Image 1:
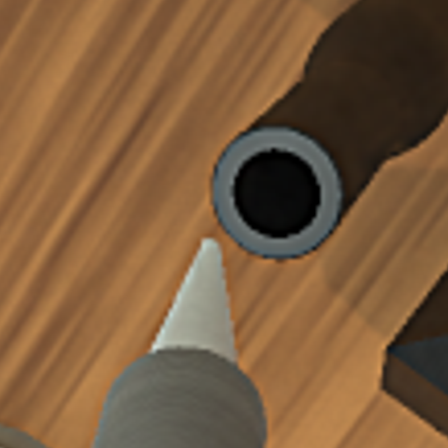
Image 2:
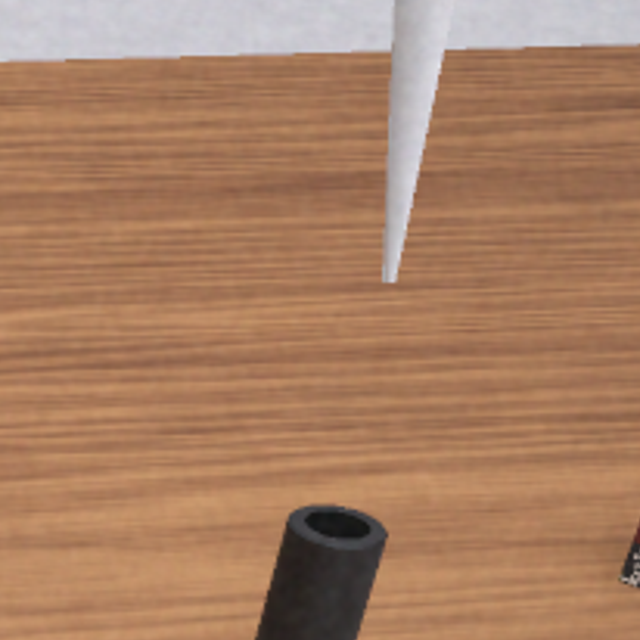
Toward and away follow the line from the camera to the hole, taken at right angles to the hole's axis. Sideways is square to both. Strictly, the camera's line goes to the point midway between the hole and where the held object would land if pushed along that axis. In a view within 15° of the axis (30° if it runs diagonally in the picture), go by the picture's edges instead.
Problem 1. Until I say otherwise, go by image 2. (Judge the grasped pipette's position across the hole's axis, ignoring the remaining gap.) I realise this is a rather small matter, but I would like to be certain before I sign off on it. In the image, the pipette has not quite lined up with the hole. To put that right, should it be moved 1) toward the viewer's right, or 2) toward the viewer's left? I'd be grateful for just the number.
1
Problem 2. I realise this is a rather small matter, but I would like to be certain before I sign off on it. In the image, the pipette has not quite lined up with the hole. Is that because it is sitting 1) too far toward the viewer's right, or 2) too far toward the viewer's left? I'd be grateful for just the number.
2
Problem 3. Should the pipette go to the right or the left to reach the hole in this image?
The right
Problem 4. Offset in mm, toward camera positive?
2 mm
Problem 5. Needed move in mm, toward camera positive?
-2 mm
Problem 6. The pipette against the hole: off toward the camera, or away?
toward the camera
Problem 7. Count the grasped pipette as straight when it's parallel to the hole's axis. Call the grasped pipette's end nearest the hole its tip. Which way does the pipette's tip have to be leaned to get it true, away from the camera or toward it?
Away
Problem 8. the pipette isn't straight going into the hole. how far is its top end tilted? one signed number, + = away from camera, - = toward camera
+6.2°
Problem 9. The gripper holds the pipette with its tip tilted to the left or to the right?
The tip is tilted to the right.
